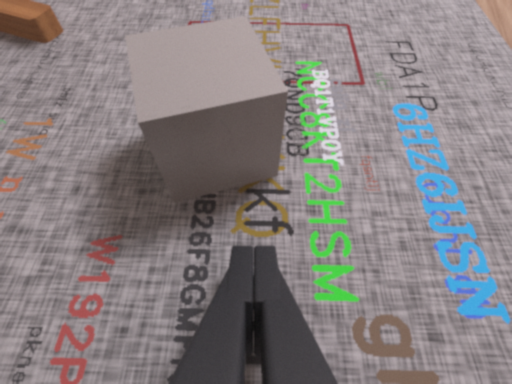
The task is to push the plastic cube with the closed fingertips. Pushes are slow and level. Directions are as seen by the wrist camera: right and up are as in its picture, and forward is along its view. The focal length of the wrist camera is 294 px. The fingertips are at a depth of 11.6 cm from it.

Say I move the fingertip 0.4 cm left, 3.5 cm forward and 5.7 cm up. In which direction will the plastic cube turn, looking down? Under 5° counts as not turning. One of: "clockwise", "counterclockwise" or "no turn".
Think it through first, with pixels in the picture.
The push goes from (253, 268) to (245, 140).
In the picture, it goes mostly up.
The center of mass is at (208, 112). Projected to the push's height, it's at (213, 139).
The push's line passes right of the center of mass.
Pushing up, right of the center of mass, turns it counterclockwise.
Answer: counterclockwise

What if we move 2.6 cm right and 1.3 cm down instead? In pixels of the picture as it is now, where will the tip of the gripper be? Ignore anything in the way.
(319, 301)

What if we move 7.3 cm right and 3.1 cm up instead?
(438, 189)

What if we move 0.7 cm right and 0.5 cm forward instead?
(271, 265)
